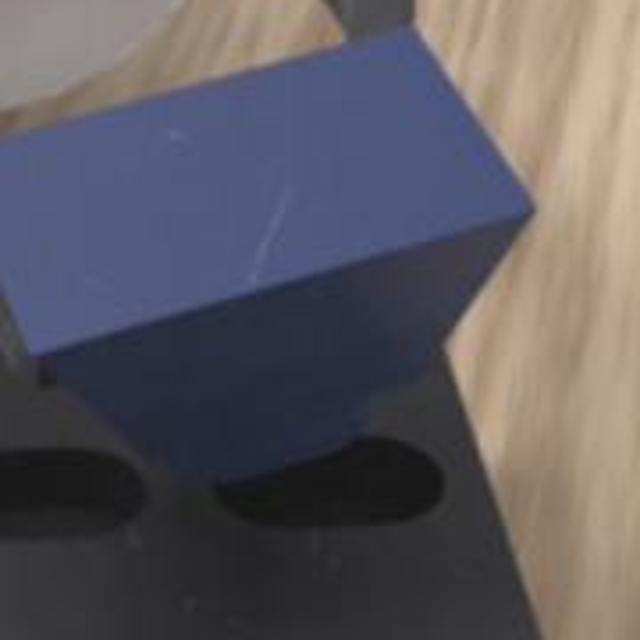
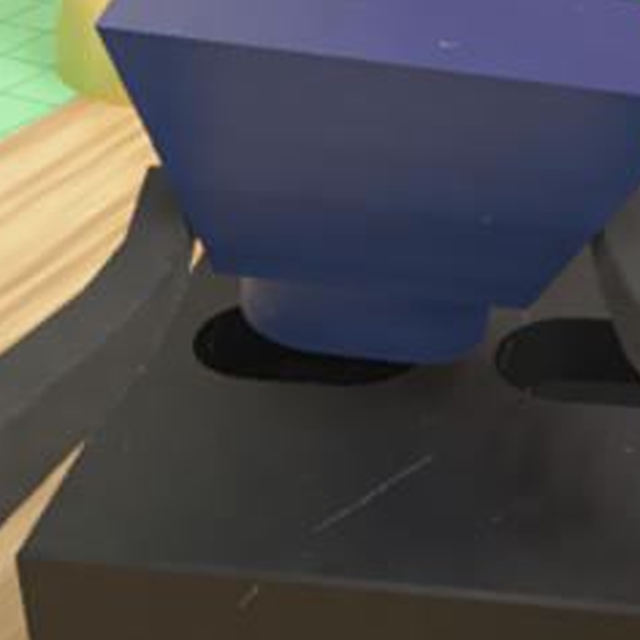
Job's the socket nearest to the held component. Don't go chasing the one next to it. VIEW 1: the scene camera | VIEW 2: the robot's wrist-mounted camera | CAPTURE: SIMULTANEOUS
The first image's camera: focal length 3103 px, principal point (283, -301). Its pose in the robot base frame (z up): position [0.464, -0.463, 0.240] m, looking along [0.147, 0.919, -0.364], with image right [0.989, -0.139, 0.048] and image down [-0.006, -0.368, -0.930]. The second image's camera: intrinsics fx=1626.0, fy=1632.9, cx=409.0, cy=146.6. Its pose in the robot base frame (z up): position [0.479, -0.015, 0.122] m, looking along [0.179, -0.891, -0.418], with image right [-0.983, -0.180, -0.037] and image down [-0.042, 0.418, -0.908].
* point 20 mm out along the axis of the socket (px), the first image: (337, 332)

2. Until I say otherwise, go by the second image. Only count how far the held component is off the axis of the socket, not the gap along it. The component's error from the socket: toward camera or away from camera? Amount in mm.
Toward camera, 6.1 mm.
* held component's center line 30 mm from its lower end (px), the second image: (399, 58)
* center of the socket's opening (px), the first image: (328, 480)
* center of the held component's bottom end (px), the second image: (363, 322)

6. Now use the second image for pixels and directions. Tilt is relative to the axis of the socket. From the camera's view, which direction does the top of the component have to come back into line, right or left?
Left

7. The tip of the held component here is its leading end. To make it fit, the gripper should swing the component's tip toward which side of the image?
Right
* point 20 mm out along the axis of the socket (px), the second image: (299, 181)

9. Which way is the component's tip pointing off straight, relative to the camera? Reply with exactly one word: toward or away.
toward

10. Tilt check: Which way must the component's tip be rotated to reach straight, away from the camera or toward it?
The tip must be rotated 4° away from the camera.
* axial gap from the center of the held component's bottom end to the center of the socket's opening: 5.5 mm
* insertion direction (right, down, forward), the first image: [-0.05, 0.93, 0.36]
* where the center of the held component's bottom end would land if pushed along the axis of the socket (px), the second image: (365, 365)
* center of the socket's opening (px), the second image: (310, 340)
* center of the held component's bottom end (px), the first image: (263, 420)
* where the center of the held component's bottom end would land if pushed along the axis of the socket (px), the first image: (260, 461)

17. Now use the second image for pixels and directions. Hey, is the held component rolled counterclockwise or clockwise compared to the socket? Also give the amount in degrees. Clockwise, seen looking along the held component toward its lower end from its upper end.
counterclockwise, 11°

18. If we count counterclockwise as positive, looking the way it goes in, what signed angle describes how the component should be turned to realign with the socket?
-11°
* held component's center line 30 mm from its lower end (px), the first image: (238, 215)
